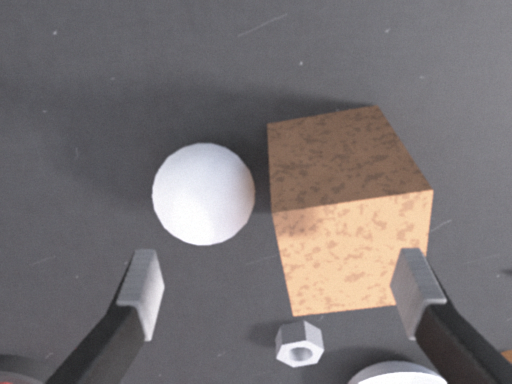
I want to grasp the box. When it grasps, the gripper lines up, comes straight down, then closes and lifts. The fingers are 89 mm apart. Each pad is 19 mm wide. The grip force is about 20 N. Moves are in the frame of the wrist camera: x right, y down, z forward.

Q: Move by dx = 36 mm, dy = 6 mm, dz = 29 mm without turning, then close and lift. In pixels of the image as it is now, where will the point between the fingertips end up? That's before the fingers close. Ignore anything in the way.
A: (352, 268)

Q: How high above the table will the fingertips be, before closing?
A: 89 mm

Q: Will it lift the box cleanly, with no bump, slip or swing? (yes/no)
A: no
